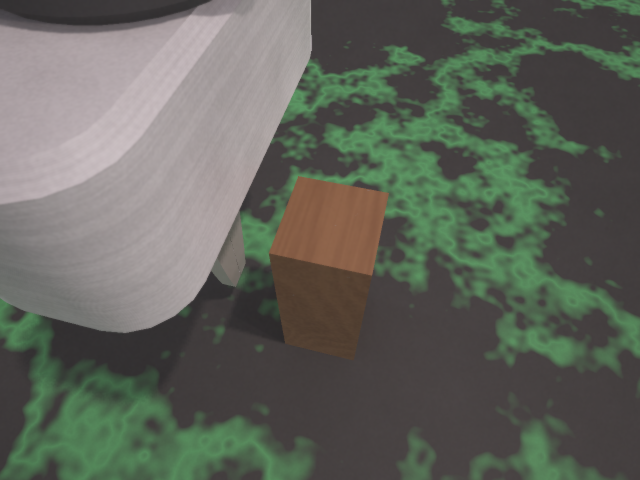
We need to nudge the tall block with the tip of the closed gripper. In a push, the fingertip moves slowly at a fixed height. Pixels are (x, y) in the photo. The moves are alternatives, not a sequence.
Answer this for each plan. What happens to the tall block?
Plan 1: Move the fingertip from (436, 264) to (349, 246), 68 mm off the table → It starts to tip over.
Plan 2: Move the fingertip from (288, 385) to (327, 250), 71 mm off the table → It starts to tip over.
